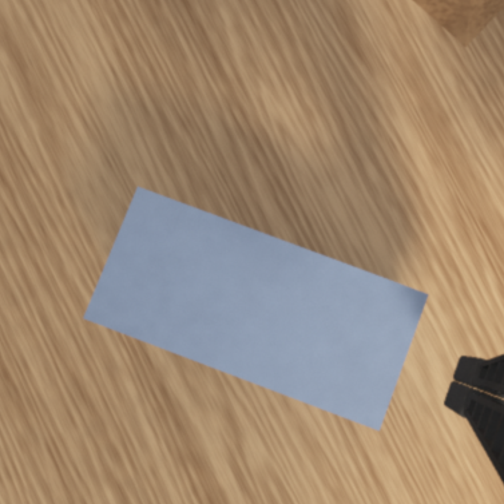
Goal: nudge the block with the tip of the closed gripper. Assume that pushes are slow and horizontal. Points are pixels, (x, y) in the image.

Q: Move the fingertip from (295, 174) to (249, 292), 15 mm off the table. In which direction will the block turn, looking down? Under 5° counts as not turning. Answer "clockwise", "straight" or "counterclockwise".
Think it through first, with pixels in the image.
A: In the image, it goes mostly down.
The center of mass is at (268, 310). Projected to the push's height, it's at (273, 312).
The push's line passes left of the center of mass.
Pushing down, left of the center of mass, turns it counterclockwise.
Answer: counterclockwise
